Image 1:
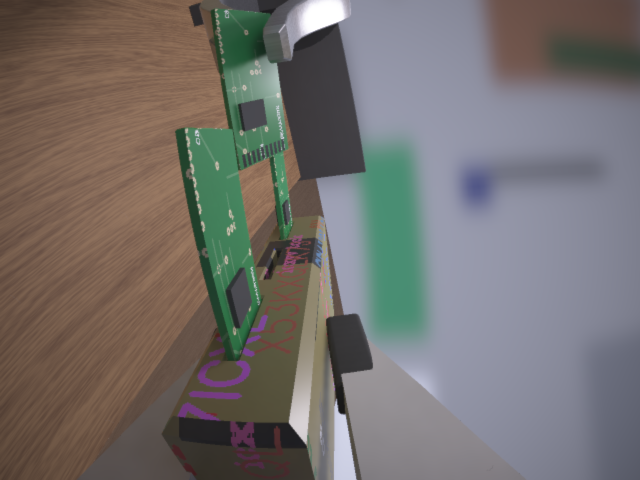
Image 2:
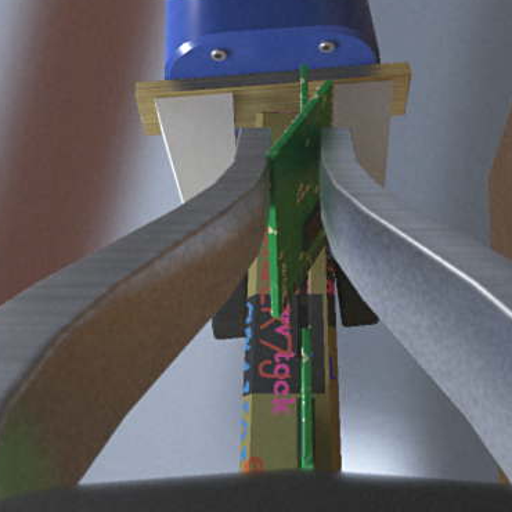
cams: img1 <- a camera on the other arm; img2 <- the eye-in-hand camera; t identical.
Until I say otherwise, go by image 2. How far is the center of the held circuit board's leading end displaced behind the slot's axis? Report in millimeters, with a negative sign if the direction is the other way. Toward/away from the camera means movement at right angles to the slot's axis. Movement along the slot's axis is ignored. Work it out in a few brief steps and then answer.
Image 2: tip at [302, 275], slot at [304, 306]
Image 1: tip at [264, 158], slot at [272, 261]
Let g be the gap along the axis, d the offset away from image 2's camera, and s the offset to the right in image 2
s ≈ -0.6 mm
In image 2 it looks 6.0 mm out along the axis: 0.42 g + 0.91 d = 6.0
In image 1 it looks 29.9 mm out along the axis: 0.93 g - 0.34 d + 0.09 s = 29.9
Solving: g = 29.6 mm, d = -7.1 mm
Answer: -7.1
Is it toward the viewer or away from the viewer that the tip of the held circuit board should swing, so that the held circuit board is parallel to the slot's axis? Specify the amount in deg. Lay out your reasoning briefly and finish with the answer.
If it were straight, the held circuit board would be seen about 27° from end-on
It's seen about 37° from end-on
Its tail end leans 37 - 27 = 10° away from the viewer, so its tip points toward the viewer
Answer: 10° away
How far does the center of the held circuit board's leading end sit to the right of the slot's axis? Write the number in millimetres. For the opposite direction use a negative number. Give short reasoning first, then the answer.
Tip at [302, 275], slot at [304, 306]
Gap along the axis ≈ 29.4 mm
Pushed straight in, it lands at [301, 335]
Its miss has a component of 2.4 px to the left
Scale that way ≈ 4.22 px/mm
Offset = 2.4 / 4.22 = 0.6 mm
Answer: -0.6
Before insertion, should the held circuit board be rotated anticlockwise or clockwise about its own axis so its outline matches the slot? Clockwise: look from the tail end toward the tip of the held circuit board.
anticlockwise
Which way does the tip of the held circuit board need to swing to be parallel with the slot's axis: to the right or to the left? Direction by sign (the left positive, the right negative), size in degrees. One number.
1
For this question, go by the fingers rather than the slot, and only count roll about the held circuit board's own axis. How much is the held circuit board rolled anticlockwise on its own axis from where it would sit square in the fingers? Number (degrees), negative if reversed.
-28
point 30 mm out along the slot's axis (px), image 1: [256, 159]
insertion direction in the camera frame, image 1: [0.11, 0.94, 0.32]
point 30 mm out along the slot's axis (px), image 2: [305, 243]
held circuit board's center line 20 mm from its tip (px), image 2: [302, 209]
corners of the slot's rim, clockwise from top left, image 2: [300, 261], [307, 261], [308, 355], [300, 355]
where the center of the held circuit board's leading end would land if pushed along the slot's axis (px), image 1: [278, 253]
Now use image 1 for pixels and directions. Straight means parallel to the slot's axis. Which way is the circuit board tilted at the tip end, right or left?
Right
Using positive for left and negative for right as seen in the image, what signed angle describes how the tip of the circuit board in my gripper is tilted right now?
-2°
